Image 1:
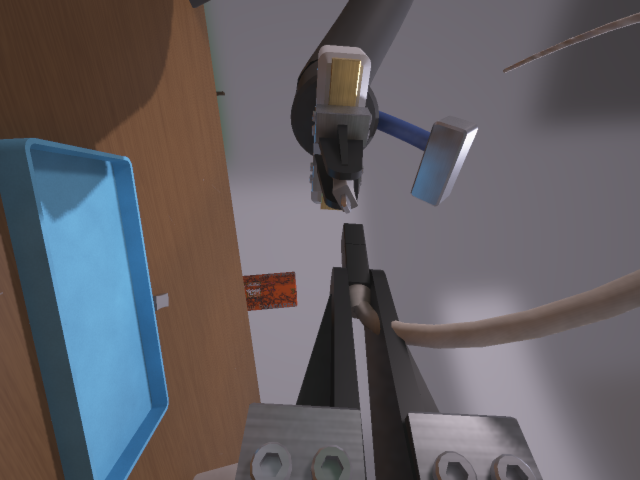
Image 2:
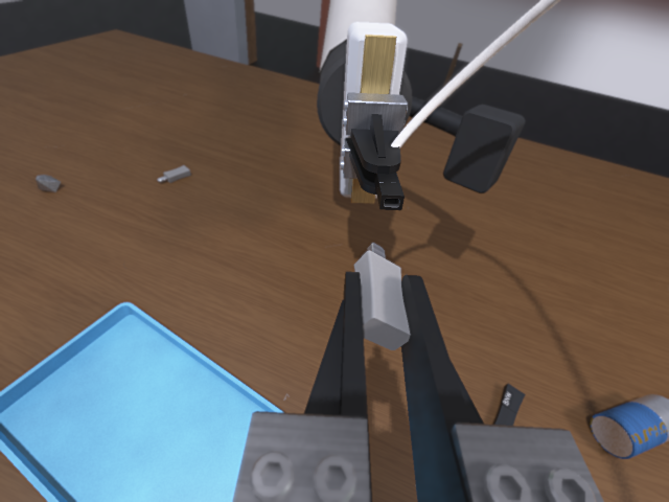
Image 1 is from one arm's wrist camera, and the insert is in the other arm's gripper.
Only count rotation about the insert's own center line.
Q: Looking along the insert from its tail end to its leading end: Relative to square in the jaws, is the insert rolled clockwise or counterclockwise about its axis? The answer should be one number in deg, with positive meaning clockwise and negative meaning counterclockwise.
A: 31.3
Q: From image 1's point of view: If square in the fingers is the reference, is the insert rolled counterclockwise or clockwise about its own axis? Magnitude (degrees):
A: Counterclockwise, 31.3°
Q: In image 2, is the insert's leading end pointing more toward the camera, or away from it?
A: Away
